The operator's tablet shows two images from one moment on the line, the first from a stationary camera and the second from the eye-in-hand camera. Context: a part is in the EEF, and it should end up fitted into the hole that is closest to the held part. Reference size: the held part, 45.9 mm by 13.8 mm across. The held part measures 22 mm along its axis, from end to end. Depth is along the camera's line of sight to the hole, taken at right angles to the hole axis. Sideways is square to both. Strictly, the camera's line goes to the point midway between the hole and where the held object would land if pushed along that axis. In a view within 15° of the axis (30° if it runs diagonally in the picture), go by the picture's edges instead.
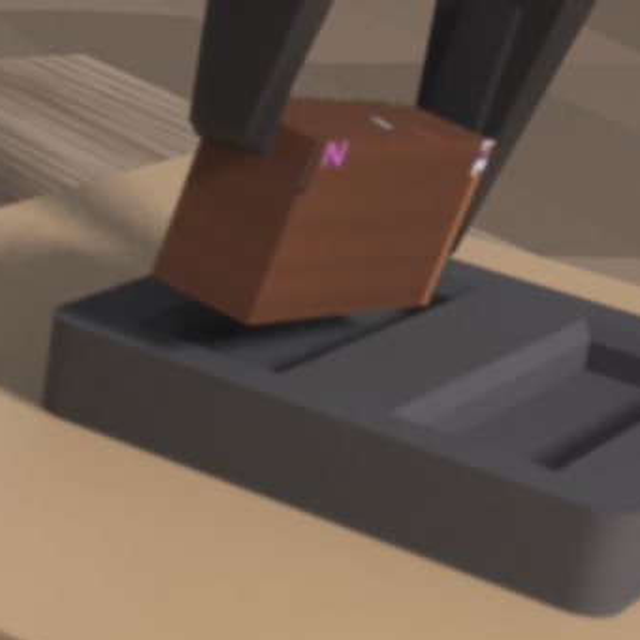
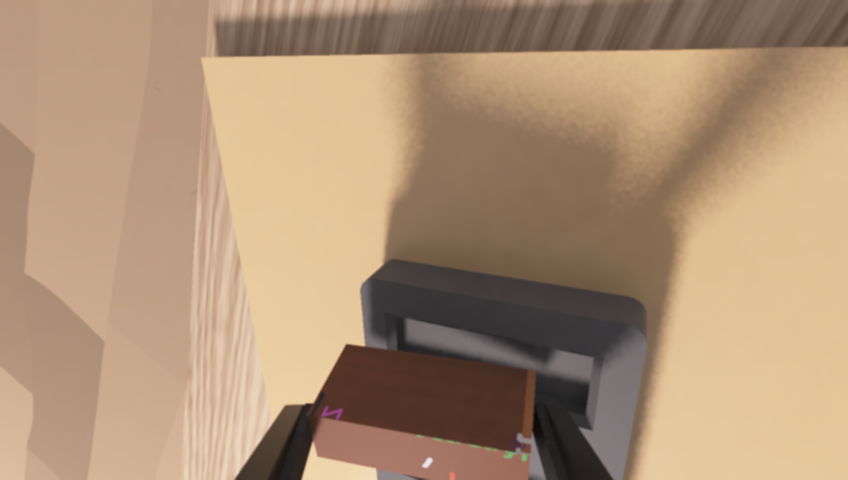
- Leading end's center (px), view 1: [295, 290]
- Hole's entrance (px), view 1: [315, 304]
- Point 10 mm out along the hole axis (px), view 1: [329, 227]
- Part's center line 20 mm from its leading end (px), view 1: [356, 134]
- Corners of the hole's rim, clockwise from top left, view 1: [155, 324], [352, 251], [462, 285], [272, 365]
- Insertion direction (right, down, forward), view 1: [-0.10, 0.90, 0.43]
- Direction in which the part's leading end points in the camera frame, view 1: [-0.29, 0.88, 0.38]
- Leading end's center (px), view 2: [437, 377]
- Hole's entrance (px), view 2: [483, 368]
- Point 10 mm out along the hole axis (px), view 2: [470, 395]
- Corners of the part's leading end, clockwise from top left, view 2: [346, 343], [536, 370], [532, 412], [353, 383]
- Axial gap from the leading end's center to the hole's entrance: 5 mm
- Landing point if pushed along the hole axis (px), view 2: [444, 366]
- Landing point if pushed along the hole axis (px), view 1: [289, 325]

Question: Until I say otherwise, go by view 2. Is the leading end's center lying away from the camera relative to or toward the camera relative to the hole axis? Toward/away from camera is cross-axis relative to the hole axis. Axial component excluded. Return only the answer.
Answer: Away

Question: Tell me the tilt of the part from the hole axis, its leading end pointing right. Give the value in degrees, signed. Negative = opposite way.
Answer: -11

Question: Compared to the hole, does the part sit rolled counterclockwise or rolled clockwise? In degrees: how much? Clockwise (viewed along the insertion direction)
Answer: Clockwise, 1°

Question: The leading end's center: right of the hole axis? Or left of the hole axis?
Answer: Left

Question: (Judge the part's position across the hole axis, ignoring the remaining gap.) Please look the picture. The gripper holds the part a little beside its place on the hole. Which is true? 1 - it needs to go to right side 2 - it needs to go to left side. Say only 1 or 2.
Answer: 1

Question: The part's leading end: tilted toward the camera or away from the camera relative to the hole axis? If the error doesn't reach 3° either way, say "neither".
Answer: Toward
